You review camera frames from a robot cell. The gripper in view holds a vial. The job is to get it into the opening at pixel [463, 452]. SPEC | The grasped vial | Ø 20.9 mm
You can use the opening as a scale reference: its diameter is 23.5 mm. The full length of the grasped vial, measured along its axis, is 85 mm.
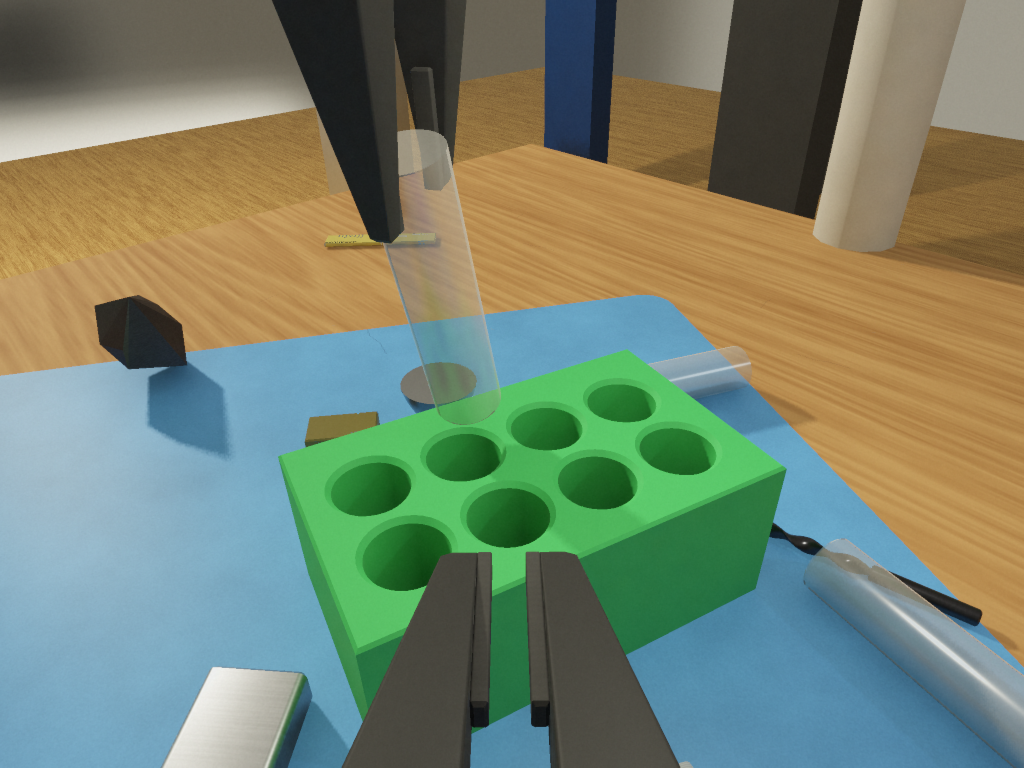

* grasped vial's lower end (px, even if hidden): (468, 401)
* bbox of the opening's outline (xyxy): [425, 430, 501, 477]
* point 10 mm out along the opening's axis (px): (461, 426)
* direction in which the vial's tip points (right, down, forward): [0.13, 0.68, 0.72]
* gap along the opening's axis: 1.1 cm
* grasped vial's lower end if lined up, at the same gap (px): (461, 424)
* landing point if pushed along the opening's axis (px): (470, 429)
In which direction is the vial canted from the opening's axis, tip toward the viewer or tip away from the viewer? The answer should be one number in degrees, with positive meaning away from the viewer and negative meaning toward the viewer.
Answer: +12
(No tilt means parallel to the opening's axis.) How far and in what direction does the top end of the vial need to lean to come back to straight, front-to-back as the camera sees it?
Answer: 12° away from the camera
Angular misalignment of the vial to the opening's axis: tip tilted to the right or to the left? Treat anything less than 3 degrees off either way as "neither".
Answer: right
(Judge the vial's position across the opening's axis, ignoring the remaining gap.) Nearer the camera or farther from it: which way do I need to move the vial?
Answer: Nearer the camera.
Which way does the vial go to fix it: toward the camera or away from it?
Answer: Toward the camera, 12 mm.
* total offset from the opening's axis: 1.2 cm
